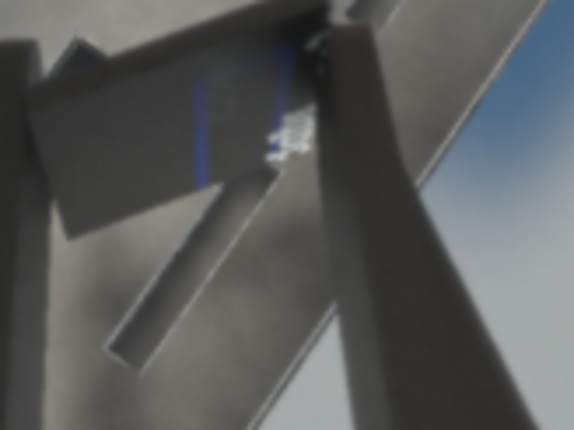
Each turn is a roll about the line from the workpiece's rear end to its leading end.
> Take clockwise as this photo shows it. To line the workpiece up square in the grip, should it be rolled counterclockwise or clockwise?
Clockwise
